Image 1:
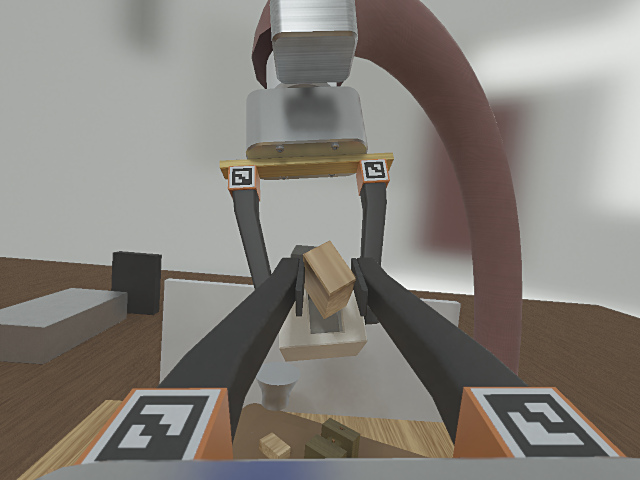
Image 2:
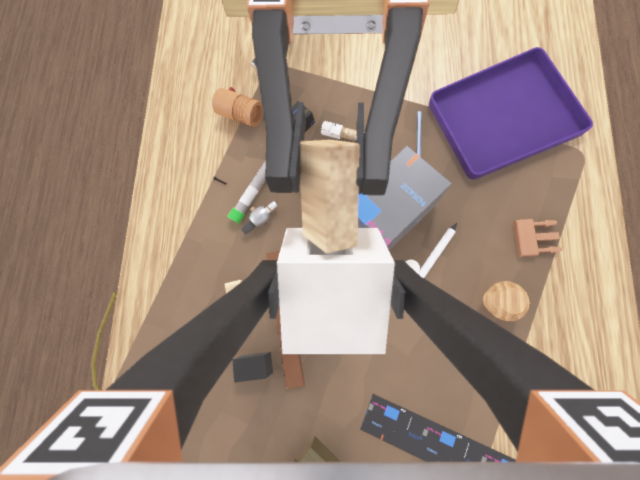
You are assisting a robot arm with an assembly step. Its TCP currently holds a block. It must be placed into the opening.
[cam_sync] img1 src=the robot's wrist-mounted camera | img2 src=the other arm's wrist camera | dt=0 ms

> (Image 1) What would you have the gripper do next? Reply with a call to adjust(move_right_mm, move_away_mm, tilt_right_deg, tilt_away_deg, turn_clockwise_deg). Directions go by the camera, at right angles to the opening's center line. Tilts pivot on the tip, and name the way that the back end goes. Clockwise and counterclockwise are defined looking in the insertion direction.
adjust(0.9, -5.9, -2, 1, 27)
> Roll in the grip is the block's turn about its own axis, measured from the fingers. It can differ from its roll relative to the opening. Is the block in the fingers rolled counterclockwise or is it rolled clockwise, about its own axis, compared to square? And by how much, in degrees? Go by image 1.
31.3° counterclockwise
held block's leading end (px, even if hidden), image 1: [324, 295]
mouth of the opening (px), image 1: [324, 309]
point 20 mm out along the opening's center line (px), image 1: [326, 295]
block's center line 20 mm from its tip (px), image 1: [327, 281]
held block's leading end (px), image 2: [328, 241]
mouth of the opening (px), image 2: [329, 242]
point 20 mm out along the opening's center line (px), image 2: [329, 194]
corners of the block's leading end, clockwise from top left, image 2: [304, 236], [330, 231], [355, 247], [326, 253]
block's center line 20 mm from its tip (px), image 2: [328, 191]
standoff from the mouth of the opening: 2.7 mm
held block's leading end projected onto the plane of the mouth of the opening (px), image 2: [328, 248]
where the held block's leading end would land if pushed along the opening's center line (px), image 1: [324, 297]
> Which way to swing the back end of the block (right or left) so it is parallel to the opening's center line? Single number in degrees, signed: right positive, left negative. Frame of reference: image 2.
1.5
